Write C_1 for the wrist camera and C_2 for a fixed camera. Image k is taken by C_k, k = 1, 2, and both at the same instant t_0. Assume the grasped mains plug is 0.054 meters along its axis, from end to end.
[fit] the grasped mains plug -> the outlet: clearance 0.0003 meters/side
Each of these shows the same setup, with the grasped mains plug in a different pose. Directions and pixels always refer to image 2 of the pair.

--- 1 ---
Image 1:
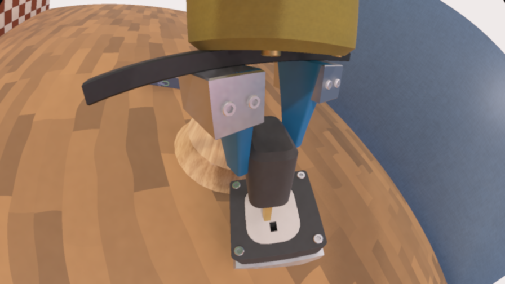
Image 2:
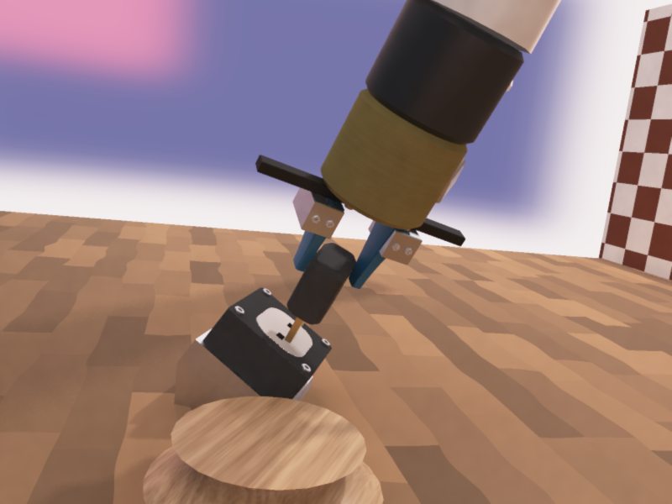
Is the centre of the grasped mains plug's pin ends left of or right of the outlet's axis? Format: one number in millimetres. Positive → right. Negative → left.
4.1
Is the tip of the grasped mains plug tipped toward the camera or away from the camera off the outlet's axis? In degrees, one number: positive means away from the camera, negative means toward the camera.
10.4
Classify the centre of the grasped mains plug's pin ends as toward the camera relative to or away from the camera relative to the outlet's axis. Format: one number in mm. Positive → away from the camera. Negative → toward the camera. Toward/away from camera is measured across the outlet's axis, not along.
-4.6
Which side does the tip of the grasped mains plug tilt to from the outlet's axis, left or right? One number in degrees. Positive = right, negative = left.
8.8
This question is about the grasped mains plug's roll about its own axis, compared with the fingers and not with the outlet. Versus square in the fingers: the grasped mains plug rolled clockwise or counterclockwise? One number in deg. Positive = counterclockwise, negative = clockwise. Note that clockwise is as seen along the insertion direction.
-29.7
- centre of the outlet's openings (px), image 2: [285, 331]
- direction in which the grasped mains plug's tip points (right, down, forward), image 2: [-0.45, 0.80, 0.40]
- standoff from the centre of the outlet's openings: 5.3 mm

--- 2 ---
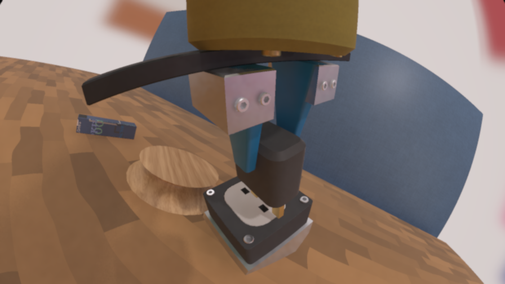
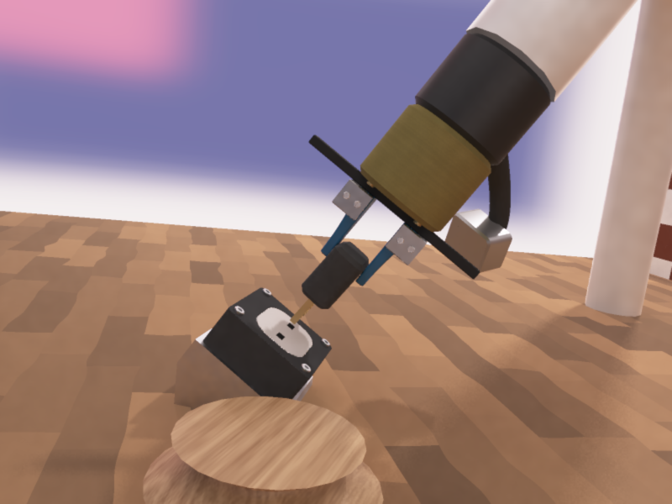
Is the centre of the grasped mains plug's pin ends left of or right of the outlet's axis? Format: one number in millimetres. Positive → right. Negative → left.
0.2
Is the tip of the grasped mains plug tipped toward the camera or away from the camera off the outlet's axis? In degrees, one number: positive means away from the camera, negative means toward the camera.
-1.7
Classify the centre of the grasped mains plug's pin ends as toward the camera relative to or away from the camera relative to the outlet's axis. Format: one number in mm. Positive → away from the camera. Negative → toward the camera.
13.2
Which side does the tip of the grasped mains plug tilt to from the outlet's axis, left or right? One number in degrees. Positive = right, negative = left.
-2.2
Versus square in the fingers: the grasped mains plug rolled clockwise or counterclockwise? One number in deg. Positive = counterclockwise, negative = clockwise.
0.0
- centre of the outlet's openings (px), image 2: [285, 331]
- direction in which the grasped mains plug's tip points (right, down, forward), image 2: [-0.65, 0.73, 0.21]
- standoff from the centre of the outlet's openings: 6.3 mm
